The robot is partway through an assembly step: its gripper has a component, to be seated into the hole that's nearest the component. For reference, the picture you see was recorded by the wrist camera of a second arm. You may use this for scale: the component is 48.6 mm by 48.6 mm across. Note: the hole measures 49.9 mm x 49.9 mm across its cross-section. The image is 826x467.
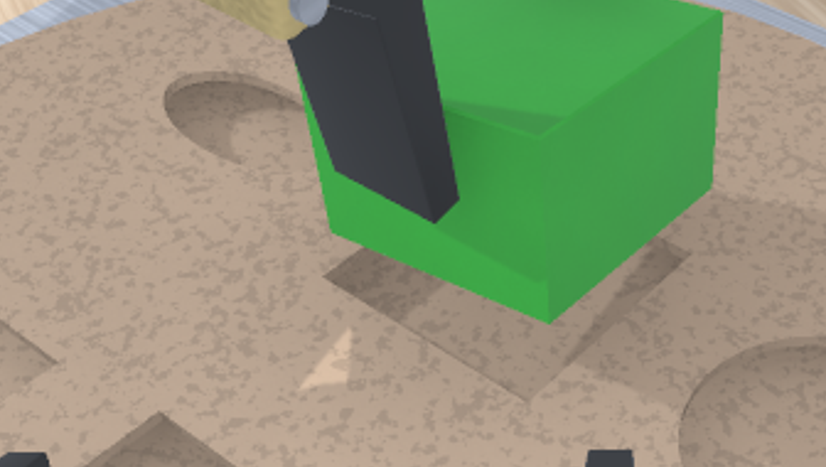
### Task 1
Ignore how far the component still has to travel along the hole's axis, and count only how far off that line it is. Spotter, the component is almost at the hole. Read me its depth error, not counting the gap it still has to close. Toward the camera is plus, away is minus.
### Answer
+1.9 mm
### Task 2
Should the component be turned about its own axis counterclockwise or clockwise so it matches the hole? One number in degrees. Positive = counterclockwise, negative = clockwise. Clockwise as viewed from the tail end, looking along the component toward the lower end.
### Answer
-1.7
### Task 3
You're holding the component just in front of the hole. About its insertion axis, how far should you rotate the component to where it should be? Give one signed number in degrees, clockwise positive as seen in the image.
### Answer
+1.7°
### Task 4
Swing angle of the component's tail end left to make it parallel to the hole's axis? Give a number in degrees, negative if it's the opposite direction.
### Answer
-3.4
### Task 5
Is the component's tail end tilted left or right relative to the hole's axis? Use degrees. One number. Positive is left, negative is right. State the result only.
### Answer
3.4
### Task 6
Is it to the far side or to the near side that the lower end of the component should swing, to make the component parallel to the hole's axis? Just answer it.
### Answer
Far side
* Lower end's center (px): x=523, y=212
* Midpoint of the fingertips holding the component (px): x=506, y=78
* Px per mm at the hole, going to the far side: 3.5
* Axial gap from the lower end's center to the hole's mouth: 13.9 mm
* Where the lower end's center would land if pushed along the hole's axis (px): x=523, y=272
